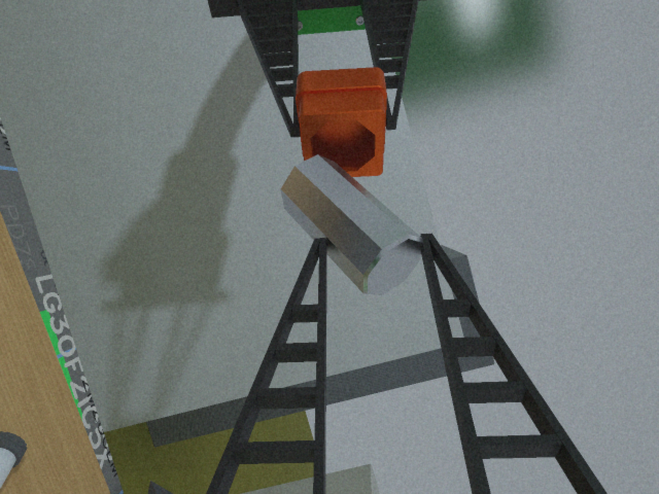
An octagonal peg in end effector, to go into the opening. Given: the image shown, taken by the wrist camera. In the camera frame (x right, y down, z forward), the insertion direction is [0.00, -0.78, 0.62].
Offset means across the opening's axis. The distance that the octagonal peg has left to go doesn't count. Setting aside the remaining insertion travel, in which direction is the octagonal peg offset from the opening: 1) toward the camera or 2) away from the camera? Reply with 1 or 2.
2
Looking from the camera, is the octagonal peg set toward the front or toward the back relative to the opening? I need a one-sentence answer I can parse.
It is set toward the back.
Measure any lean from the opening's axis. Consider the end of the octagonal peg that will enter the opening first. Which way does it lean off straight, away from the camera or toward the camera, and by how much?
Away from the camera, 3°
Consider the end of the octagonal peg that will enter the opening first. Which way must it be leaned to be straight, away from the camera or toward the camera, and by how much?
Toward the camera, 3°
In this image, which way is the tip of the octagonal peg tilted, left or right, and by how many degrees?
Left, 34 degrees
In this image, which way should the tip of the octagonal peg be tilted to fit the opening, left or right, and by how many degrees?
Right, 34 degrees
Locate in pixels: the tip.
x=308, y=183
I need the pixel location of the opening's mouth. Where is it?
x=343, y=147
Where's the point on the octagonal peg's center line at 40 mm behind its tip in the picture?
x=383, y=256
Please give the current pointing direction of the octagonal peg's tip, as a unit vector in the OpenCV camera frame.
[-0.57, -0.61, 0.55]
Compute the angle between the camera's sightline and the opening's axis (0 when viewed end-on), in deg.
38 degrees
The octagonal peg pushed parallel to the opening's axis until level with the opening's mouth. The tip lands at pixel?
x=308, y=156
